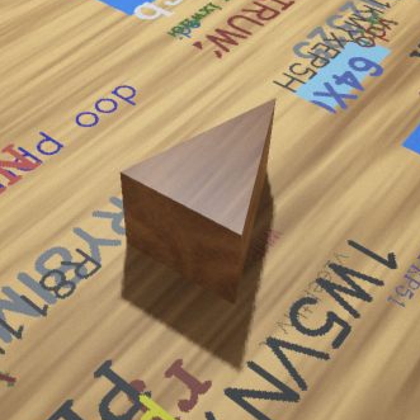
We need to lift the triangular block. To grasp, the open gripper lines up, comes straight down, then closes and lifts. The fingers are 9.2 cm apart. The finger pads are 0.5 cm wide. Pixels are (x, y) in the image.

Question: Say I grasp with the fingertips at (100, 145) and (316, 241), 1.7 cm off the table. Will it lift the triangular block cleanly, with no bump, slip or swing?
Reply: Yes
